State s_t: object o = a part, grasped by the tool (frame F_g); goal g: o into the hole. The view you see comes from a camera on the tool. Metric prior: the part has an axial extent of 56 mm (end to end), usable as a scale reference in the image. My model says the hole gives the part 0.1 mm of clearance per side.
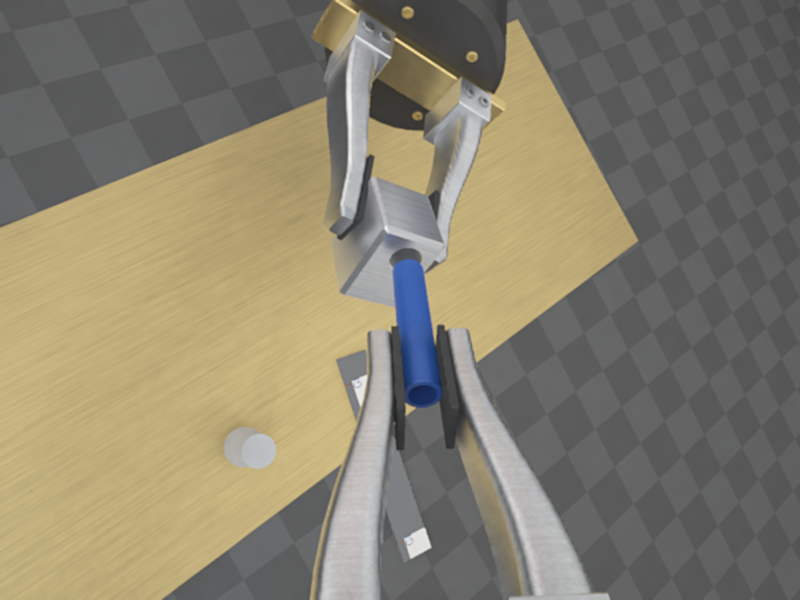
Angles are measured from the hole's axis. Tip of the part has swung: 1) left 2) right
2
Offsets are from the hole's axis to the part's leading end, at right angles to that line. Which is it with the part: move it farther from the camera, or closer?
Move it farther from the camera, 1.8 mm.
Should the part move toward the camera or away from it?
away
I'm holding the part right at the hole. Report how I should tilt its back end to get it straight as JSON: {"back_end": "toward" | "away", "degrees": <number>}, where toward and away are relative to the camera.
{"back_end": "away", "degrees": 13}
